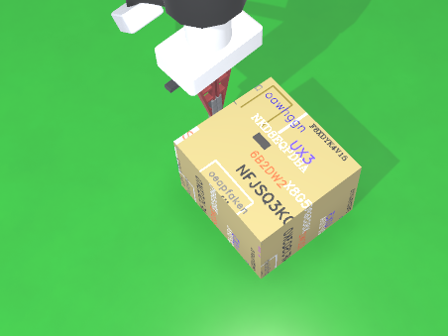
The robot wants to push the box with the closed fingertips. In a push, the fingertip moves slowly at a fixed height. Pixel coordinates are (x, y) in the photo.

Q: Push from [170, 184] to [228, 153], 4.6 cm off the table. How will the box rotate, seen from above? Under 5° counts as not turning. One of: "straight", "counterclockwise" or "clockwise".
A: clockwise
